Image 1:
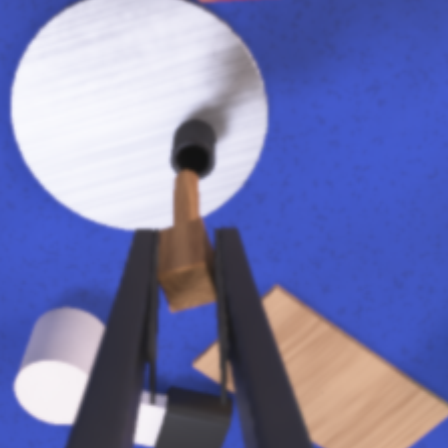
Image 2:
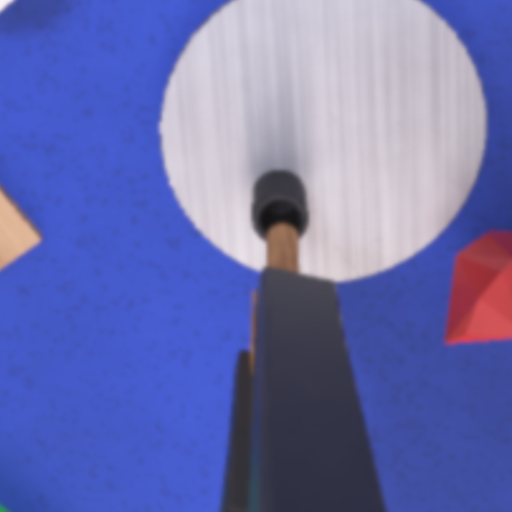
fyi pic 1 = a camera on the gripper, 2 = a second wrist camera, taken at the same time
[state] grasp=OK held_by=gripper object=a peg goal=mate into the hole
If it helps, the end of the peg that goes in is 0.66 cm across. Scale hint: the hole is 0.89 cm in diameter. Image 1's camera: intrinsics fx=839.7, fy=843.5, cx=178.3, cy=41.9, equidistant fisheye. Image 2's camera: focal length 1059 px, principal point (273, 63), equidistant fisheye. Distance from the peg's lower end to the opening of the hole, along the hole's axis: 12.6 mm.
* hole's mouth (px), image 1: (192, 161)
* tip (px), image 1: (186, 182)
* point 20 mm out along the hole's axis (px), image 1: (189, 195)
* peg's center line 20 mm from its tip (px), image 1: (186, 220)
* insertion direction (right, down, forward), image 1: [0.05, -0.29, 0.96]
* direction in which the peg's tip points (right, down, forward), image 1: [0.00, -0.30, 0.95]
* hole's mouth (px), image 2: (280, 220)
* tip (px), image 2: (282, 238)
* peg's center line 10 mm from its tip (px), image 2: (282, 261)
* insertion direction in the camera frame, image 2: [-0.02, -0.25, 0.97]
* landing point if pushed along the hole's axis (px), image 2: (281, 214)
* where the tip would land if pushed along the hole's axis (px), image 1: (188, 161)
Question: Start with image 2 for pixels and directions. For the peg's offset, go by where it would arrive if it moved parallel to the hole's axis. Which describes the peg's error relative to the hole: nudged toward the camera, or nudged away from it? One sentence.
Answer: It's nudged toward the camera.
